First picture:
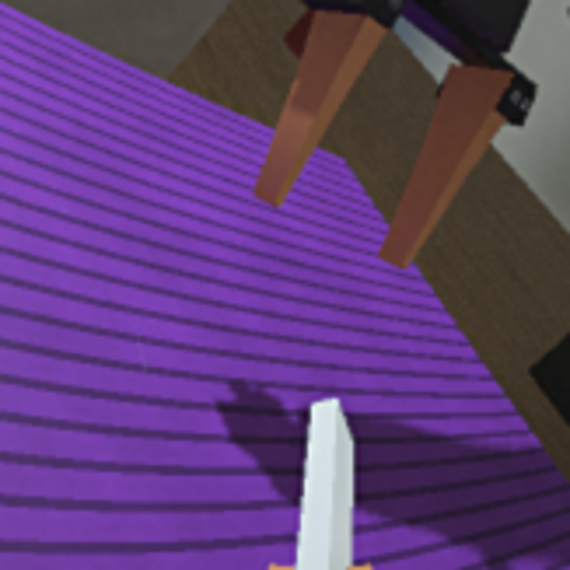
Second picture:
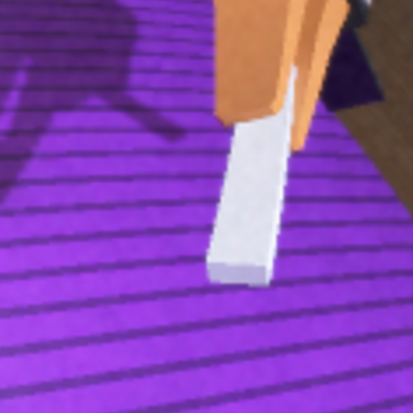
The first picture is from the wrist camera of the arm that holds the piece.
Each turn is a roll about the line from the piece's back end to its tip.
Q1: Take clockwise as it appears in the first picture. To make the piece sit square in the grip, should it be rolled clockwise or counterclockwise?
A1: Clockwise

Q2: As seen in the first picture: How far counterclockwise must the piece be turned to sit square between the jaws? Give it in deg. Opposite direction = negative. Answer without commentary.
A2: -17
